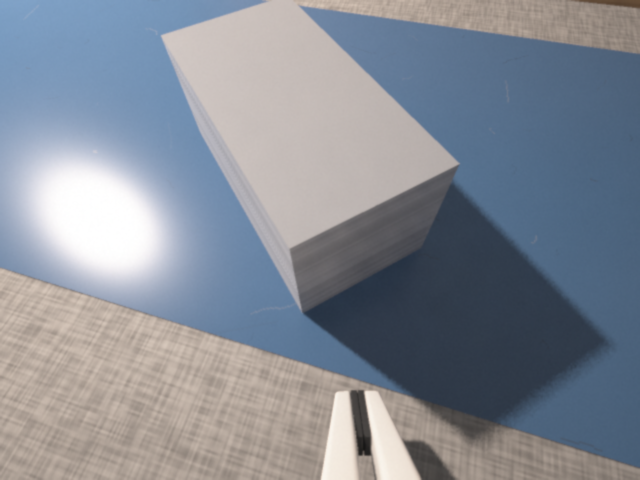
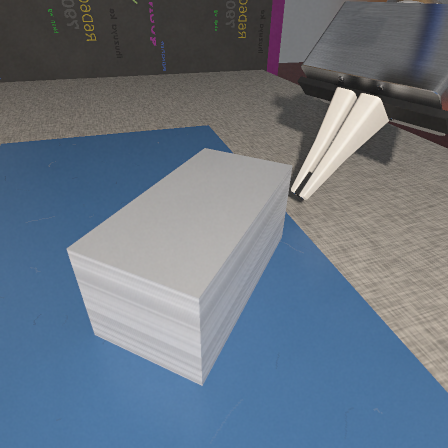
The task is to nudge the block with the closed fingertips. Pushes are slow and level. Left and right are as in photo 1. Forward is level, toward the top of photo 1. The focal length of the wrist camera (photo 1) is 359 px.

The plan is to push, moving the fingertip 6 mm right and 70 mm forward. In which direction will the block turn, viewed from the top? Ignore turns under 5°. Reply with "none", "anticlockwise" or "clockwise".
anticlockwise

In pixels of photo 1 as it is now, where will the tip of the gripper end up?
(363, 227)

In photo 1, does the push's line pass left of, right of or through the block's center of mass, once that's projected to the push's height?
Right of it
